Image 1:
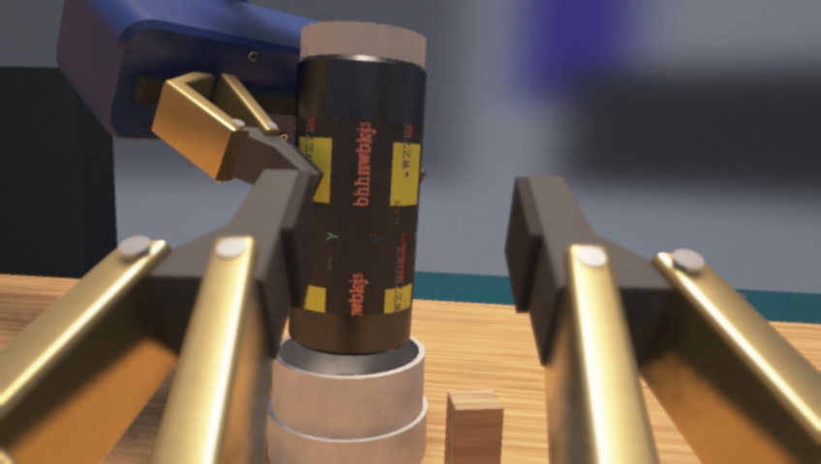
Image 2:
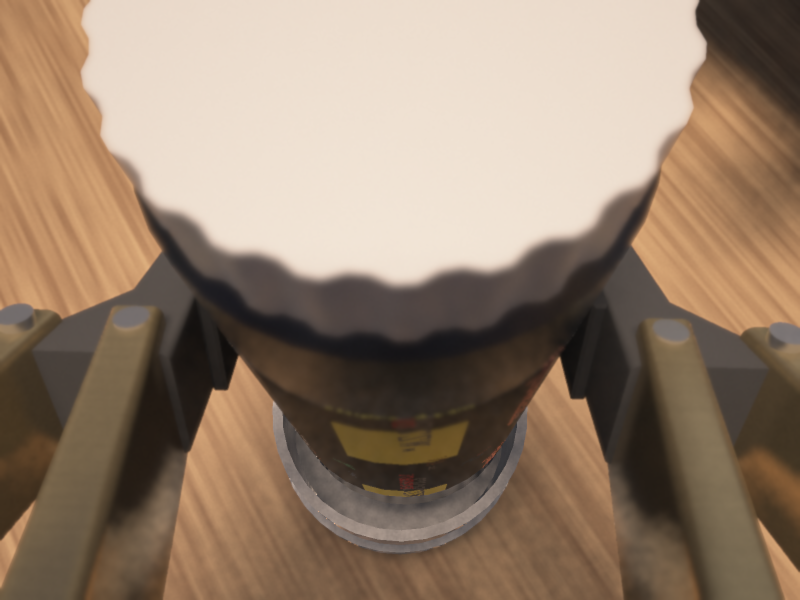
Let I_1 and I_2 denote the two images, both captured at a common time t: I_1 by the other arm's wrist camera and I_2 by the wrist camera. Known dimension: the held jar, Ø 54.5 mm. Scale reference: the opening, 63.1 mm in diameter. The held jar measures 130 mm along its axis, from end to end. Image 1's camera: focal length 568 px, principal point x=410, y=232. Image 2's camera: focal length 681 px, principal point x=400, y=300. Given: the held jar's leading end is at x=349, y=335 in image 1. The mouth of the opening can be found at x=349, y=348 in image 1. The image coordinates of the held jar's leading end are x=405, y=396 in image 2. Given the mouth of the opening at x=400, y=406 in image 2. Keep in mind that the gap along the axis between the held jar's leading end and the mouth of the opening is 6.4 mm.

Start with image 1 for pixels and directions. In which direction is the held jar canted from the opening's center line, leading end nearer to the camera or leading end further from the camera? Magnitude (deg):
0°
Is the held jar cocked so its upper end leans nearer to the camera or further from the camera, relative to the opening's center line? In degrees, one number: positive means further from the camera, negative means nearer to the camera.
0
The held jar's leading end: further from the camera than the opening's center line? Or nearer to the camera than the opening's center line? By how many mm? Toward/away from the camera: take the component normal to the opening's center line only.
1.7 mm nearer
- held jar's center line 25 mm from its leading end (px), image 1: x=352, y=281
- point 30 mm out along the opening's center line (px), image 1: x=351, y=283
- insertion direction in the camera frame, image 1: [-0.03, 0.99, 0.15]
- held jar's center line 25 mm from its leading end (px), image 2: x=404, y=368
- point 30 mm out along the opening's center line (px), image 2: x=401, y=376
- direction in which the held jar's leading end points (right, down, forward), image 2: [0.02, 0.39, 0.92]
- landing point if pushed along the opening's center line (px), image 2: x=405, y=402
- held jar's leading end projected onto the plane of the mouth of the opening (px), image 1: x=349, y=349
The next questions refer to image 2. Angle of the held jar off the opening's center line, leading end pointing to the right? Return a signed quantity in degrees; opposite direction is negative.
1
